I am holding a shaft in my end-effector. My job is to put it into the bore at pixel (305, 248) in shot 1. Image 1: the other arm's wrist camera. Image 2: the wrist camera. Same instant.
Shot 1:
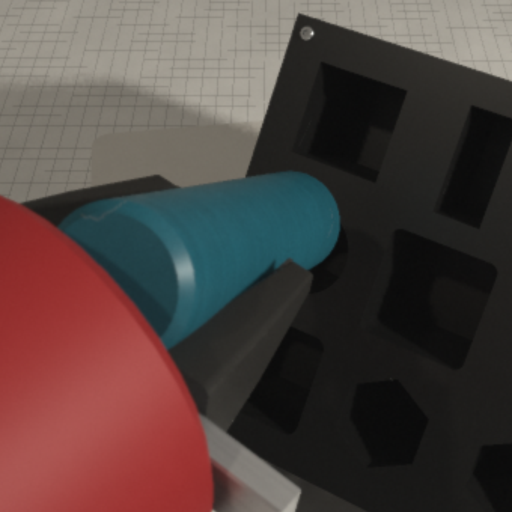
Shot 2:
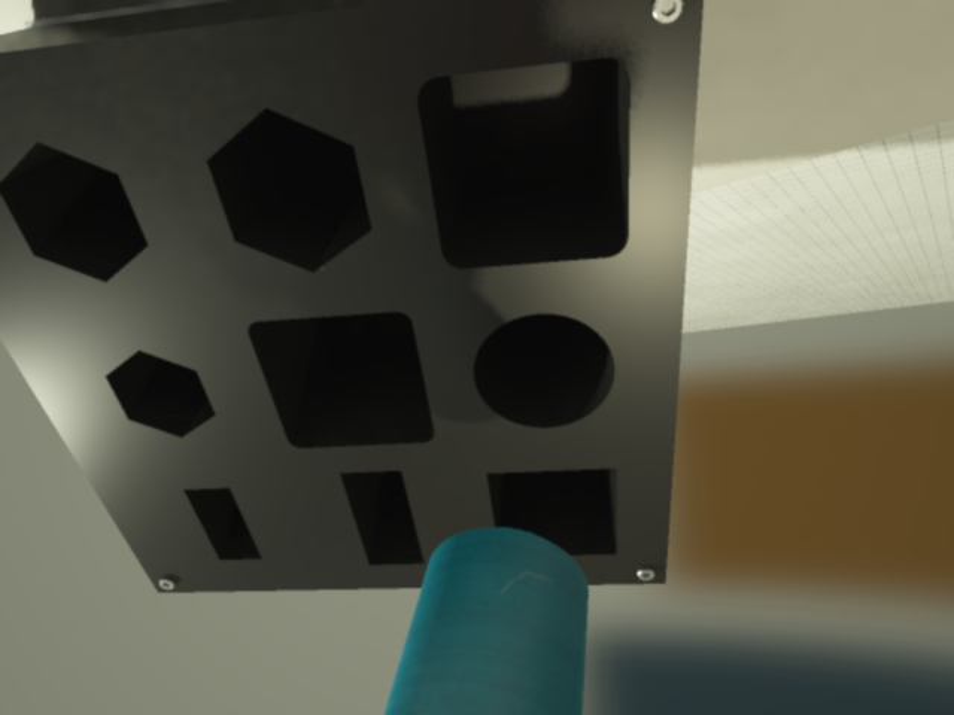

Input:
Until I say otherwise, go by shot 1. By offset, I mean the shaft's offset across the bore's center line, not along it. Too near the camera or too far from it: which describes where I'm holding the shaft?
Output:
Too near the camera.

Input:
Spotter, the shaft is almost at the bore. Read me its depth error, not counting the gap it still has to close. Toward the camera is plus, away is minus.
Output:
+14 mm

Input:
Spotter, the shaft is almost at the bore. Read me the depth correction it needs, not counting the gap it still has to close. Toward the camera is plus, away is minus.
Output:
-14 mm

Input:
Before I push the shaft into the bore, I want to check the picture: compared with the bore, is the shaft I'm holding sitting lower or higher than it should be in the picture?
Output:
higher

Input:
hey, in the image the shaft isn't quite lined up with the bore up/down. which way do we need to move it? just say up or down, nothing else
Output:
down

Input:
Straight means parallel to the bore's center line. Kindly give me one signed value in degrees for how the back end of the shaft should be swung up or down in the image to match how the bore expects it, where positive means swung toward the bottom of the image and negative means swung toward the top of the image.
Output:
-4.5°

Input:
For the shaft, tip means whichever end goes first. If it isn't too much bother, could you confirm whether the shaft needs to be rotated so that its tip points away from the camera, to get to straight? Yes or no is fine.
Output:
No

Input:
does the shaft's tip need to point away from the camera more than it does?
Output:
no
